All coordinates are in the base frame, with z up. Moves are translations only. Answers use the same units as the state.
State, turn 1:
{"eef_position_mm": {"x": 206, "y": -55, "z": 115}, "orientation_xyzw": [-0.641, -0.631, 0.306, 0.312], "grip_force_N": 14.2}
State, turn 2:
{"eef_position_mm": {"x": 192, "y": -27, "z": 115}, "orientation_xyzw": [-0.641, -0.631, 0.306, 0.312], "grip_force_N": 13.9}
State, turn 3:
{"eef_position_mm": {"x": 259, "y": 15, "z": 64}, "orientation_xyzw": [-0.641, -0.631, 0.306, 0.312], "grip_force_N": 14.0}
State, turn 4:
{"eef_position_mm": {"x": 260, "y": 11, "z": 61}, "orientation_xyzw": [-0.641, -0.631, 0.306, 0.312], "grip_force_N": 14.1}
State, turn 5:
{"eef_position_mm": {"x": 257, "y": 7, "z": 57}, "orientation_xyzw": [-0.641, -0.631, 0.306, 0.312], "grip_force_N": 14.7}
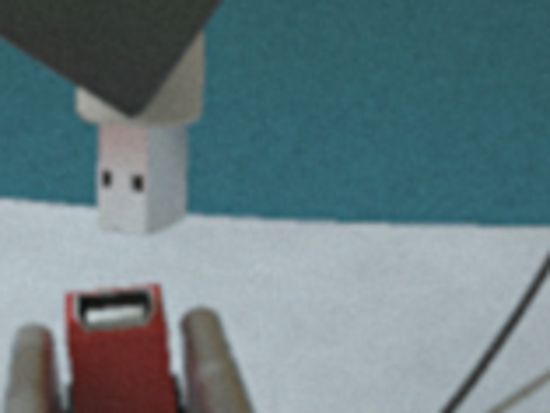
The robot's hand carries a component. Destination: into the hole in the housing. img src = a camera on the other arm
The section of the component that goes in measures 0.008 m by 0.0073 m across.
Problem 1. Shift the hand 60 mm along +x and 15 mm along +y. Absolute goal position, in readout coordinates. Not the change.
{"x": 317, "y": 22, "z": 57}
